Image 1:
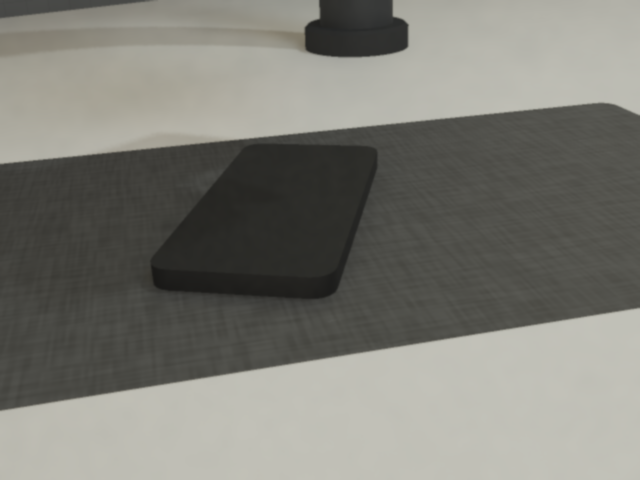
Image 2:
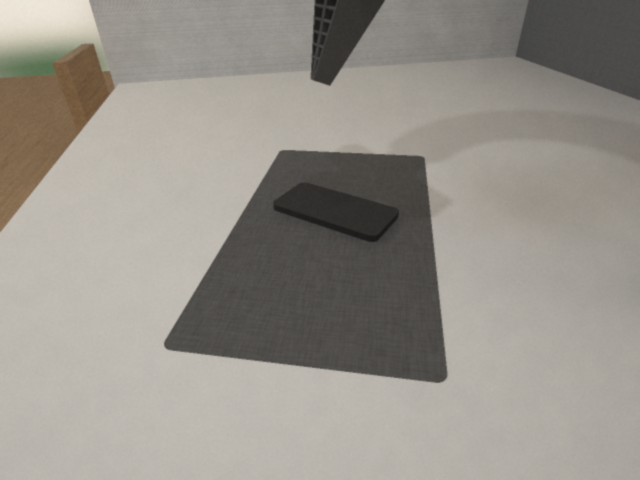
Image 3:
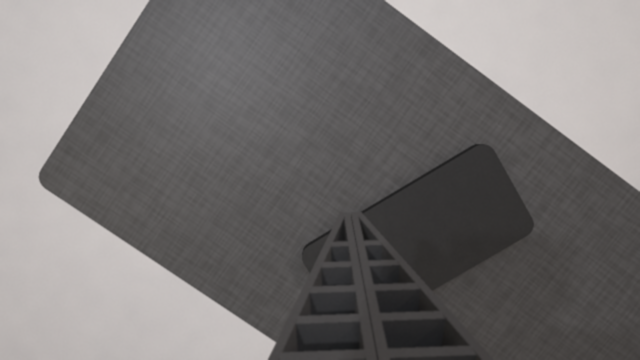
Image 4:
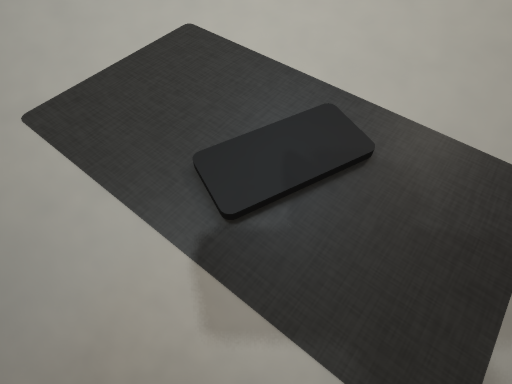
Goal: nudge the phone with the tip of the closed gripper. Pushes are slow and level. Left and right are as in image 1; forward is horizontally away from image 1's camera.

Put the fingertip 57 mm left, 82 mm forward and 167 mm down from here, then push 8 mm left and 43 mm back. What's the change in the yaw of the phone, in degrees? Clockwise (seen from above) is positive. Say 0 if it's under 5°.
0
